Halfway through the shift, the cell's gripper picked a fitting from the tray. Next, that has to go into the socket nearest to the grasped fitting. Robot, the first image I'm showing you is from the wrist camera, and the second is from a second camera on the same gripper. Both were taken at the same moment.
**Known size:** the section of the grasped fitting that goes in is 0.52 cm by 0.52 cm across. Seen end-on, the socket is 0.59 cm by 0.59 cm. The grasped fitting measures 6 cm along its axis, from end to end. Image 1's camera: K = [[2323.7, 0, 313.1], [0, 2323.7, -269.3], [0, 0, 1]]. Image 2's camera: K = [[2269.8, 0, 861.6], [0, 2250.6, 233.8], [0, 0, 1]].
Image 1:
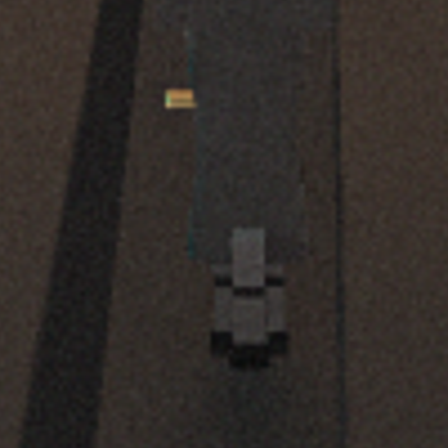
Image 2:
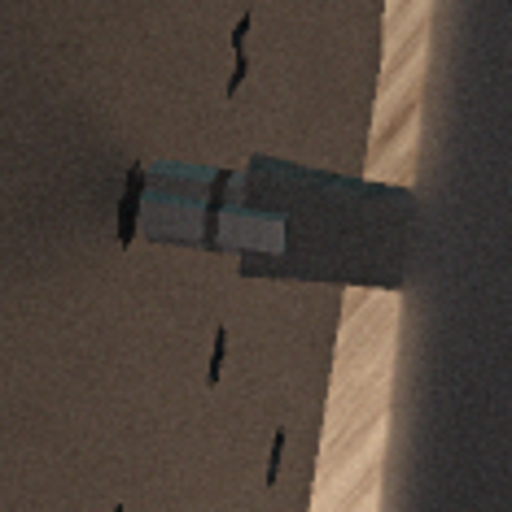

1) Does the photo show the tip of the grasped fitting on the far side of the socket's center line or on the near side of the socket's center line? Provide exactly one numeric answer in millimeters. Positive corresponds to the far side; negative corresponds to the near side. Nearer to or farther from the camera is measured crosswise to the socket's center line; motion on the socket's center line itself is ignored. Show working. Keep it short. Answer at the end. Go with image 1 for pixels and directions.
Image 1: leading end at (250, 321), socket at (250, 342)
Image 2: leading end at (149, 199), socket at (130, 205)
Let g be the gap along the axis, d the offset away from image 1's camera, and s the offset to the right in image 1
s ≈ 0.0 mm
In image 1 it looks 1.5 mm out along the axis: 0.77 g + 0.64 d = 1.5
In image 2 it looks 1.1 mm out along the axis: 0.97 g + 0.2 d + 0.11 s = 1.1
Solving: g = 0.9 mm, d = 1.3 mm
Answer: 1.3

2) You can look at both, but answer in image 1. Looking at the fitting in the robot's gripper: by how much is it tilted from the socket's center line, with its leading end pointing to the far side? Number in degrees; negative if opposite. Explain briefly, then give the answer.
Leading end at (250, 321)
20 mm back along its center line: (247, 99)
If it were straight, that would be at (247, 99)
The difference has a component of 0.0 px to the far side
At about 7.98 px/mm, that's 0.0 / 7.98 = 0.0 mm
Its rear end leans asin(0.0 / 20) = 0° that way
Answer: 0

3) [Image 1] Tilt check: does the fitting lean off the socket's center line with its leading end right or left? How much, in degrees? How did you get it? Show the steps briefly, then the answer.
Leading end at (250, 321)
20 mm back along its center line: (247, 99)
If it were straight, that would be at (247, 99)
The difference has a component of 0.0 px right
At about 13.98 px/mm, that's 0.0 / 13.98 = 0.0 mm
Its rear end leans asin(0.0 / 20) = 0° that way
Answer: 0 deg
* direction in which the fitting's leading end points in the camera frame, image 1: [0.00, 0.90, 0.43]
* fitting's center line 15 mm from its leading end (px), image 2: (372, 235)
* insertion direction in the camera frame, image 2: [-0.98, -0.16, -0.08]
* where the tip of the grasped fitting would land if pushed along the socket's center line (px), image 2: (136, 197)
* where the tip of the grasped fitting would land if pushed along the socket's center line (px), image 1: (250, 330)

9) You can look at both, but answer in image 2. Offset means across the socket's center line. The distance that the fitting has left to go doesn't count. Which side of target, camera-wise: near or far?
Far.

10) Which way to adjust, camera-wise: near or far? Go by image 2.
Near.
